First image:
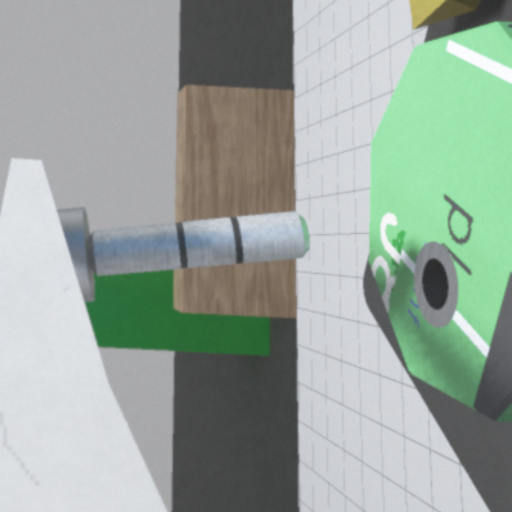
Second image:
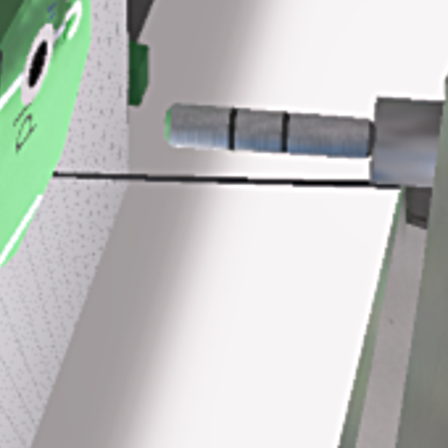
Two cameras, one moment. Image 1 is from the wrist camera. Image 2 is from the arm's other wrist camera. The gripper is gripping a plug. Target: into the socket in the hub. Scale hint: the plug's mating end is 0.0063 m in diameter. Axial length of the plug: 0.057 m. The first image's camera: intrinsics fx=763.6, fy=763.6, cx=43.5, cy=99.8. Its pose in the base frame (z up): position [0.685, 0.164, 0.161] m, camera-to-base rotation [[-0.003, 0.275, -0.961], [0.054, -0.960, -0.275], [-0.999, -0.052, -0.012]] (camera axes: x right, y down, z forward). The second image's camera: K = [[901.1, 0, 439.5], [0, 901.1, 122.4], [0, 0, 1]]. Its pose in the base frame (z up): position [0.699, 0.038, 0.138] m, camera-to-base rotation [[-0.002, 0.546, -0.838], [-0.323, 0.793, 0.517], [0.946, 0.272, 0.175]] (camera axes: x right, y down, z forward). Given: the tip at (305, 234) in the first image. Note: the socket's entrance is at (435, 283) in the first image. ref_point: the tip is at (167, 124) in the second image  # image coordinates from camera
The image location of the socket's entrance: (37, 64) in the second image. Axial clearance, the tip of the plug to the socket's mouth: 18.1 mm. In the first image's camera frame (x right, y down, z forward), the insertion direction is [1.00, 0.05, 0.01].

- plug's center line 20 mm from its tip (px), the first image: (159, 247)
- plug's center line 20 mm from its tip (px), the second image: (306, 134)
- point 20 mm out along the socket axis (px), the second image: (183, 104)
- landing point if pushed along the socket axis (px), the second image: (39, 89)
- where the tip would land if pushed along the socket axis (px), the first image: (436, 240)
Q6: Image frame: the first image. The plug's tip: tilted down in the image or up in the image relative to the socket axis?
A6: up
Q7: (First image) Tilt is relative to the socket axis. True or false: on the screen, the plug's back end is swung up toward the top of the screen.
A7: False
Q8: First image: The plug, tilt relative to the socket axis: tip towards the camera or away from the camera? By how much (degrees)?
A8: 9 deg towards
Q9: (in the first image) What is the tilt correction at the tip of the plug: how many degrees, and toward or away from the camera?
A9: 9° away from the camera
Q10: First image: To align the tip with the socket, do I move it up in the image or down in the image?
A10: down
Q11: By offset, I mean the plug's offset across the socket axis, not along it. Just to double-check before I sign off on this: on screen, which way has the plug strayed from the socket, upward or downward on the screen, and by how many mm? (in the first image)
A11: Upward, 5.9 mm
